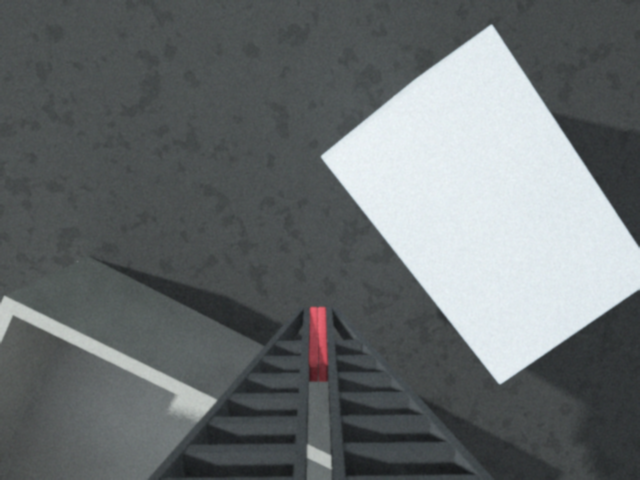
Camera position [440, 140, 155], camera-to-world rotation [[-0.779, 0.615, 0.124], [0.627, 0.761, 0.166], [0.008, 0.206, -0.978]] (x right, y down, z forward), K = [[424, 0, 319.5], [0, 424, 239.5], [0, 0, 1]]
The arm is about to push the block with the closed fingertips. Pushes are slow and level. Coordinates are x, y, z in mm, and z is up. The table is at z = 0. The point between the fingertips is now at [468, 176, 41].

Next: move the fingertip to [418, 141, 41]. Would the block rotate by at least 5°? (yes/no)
yes

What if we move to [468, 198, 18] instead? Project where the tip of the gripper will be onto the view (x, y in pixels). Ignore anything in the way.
[357, 336]

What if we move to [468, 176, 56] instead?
[318, 338]
